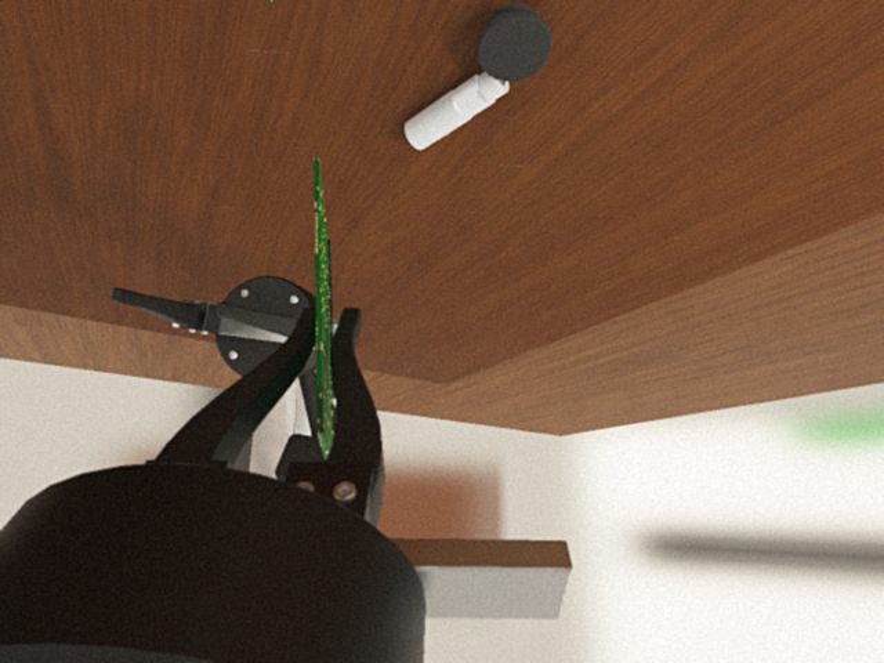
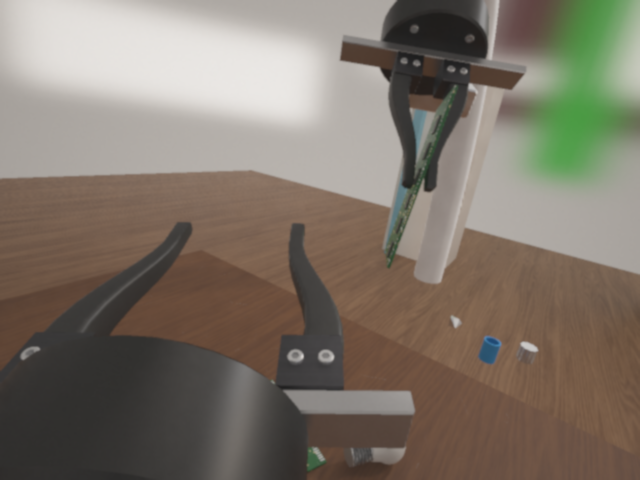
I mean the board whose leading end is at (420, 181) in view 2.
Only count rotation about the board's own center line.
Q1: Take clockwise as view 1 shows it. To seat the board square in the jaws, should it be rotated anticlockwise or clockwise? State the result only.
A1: clockwise
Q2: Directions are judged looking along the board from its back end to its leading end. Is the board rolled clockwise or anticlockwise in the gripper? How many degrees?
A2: 8 degrees anticlockwise
